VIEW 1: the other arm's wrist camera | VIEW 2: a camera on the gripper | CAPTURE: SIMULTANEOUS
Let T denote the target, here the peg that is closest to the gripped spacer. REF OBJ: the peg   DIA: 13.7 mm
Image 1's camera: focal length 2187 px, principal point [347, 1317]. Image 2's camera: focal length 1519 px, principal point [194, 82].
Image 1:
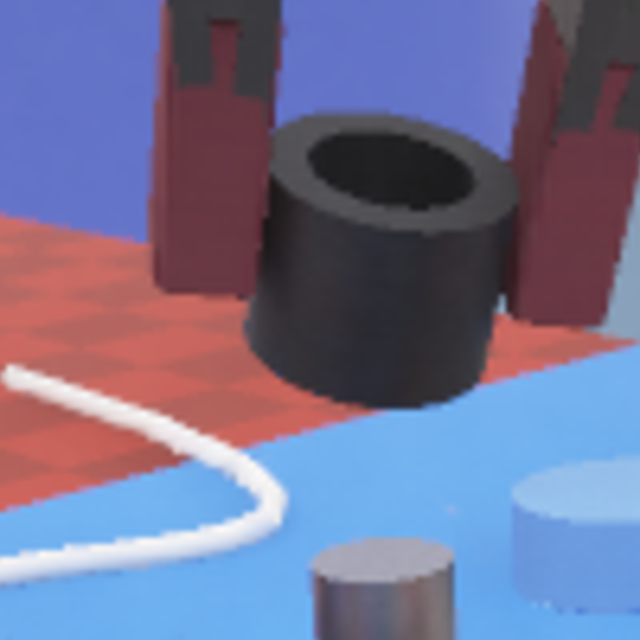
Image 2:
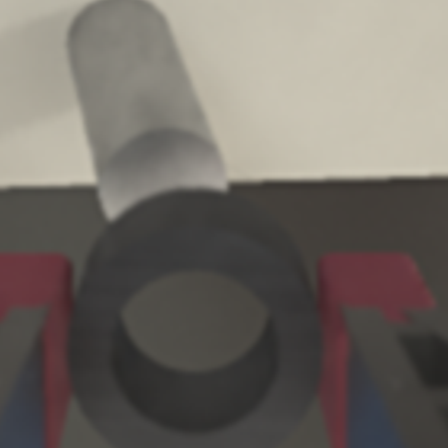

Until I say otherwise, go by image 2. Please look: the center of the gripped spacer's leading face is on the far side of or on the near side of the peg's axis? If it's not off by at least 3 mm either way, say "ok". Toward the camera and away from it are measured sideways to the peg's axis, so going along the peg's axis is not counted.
ok

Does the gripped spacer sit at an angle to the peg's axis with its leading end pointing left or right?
Right

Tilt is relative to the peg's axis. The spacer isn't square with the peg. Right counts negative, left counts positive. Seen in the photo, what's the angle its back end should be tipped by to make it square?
-5°

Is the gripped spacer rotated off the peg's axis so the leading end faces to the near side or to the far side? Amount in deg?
Far side, 18°
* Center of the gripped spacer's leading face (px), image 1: [365, 347]
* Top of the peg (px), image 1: [382, 559]
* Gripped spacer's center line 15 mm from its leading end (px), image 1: [390, 178]
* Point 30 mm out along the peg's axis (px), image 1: [363, 210]
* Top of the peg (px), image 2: [164, 186]
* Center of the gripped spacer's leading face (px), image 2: [194, 298]
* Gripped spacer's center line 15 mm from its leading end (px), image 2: [194, 350]
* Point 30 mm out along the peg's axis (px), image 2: [214, 348]
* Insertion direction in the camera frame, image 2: [-0.17, -0.42, 0.89]
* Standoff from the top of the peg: 18.4 mm
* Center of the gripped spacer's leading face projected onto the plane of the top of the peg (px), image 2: [166, 205]
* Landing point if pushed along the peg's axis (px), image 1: [376, 552]

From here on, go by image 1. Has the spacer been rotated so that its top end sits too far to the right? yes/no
yes
